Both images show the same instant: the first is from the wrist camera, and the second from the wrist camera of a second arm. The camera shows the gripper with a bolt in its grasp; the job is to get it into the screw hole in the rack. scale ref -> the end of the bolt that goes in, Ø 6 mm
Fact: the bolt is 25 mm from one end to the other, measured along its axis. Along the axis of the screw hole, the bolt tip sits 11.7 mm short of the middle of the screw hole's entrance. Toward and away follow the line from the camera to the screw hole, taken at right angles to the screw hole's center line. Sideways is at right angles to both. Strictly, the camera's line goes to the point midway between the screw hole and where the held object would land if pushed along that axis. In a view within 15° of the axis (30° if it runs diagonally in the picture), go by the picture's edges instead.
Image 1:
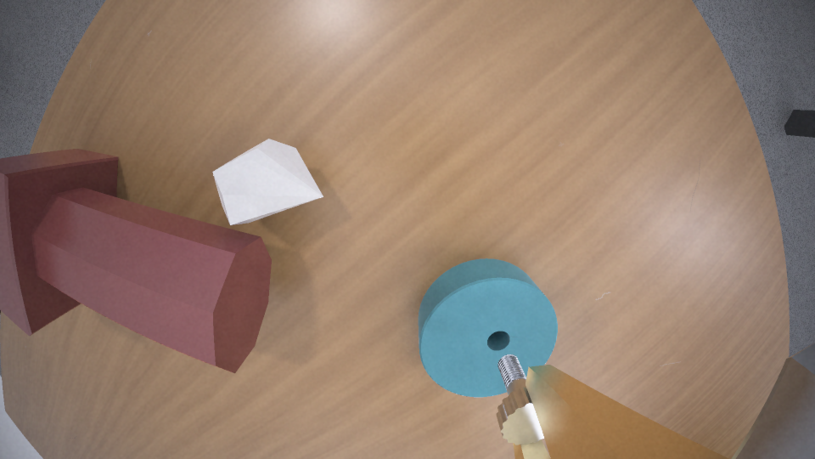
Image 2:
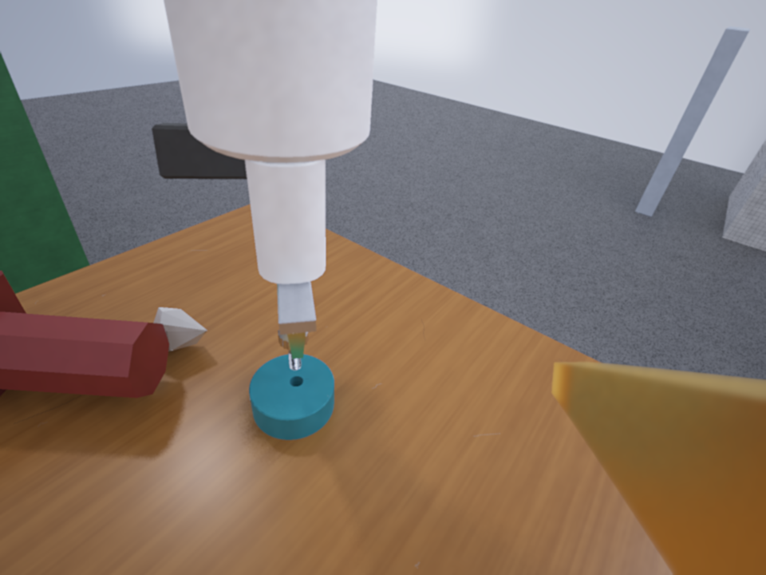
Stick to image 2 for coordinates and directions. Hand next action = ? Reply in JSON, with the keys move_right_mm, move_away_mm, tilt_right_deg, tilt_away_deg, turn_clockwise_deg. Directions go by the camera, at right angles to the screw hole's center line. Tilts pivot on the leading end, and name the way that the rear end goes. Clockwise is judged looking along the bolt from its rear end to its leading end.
{"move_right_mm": 0.0, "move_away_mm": -0.2, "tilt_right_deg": 0, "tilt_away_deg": 0, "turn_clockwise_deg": 0}
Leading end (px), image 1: [507, 362]
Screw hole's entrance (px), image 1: [498, 341]
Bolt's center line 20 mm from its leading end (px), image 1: [527, 410]
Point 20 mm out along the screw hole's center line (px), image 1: [515, 381]
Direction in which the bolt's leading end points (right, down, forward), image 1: [0.01, -0.24, 0.97]
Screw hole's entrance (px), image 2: [296, 381]
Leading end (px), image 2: [295, 366]
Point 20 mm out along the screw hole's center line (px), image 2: [294, 355]
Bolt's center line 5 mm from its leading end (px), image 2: [294, 359]
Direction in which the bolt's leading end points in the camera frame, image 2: [-0.08, 0.79, 0.61]
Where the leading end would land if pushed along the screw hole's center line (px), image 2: [296, 381]
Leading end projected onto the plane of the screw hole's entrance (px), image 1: [498, 340]
